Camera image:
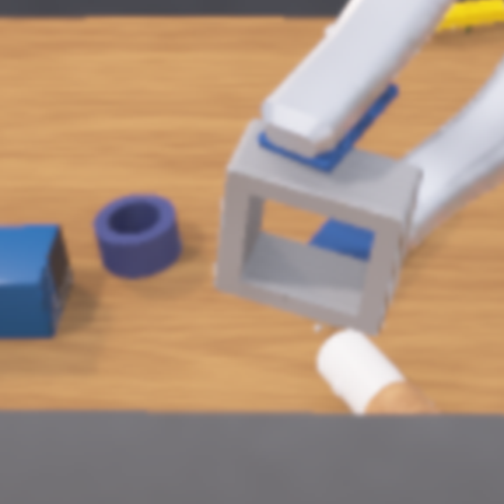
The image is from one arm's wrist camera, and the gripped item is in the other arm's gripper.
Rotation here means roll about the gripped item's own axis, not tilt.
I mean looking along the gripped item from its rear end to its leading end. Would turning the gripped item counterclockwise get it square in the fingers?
No
